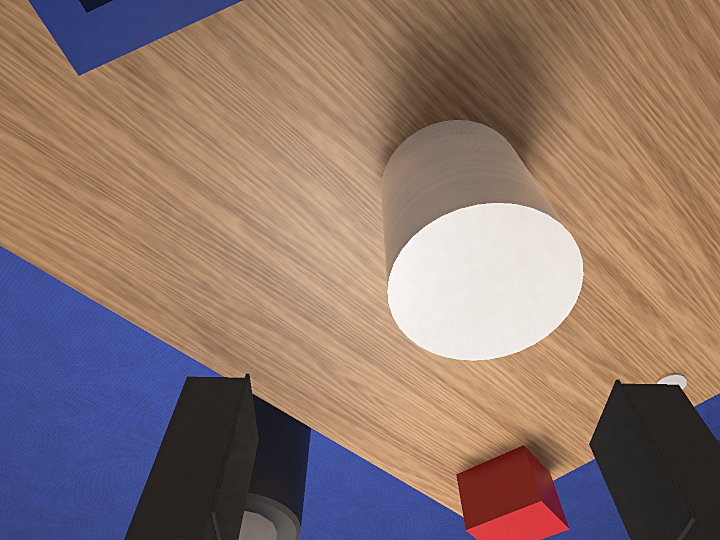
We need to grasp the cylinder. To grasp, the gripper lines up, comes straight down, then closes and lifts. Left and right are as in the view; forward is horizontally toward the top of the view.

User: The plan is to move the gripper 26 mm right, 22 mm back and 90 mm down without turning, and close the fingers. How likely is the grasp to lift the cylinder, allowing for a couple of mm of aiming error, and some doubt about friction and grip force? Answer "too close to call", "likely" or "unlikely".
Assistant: likely

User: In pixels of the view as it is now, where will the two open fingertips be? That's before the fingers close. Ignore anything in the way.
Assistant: [363, 272] and [565, 276]

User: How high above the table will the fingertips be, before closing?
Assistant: 57 mm
